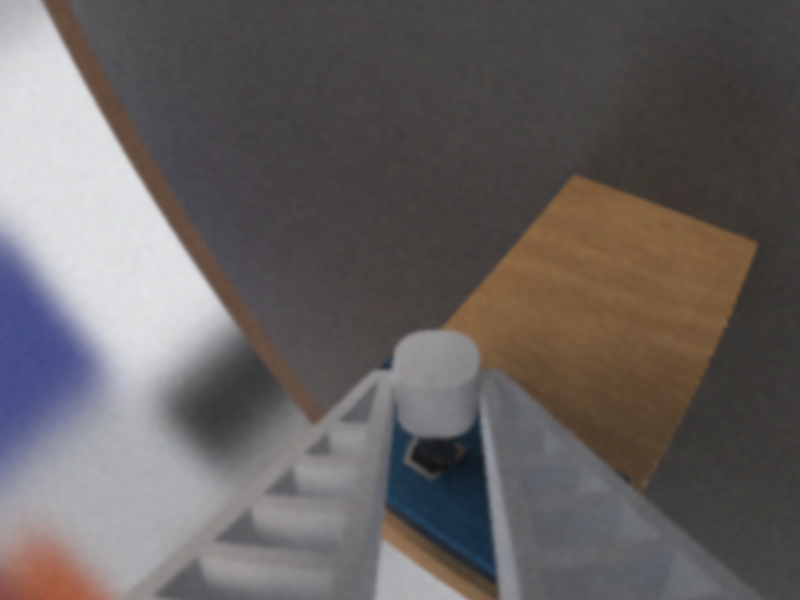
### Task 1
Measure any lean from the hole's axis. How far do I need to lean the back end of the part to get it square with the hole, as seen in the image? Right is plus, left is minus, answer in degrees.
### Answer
-7°
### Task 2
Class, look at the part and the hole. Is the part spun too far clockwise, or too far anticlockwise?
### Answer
anticlockwise
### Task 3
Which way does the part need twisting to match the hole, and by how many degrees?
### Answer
Clockwise, 39°
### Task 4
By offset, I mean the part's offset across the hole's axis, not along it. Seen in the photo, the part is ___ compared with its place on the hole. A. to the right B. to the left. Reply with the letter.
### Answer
A
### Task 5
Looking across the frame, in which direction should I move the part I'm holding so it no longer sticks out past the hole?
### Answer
To the left.
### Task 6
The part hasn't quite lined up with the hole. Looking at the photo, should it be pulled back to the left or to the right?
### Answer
It should be pulled back to the left.
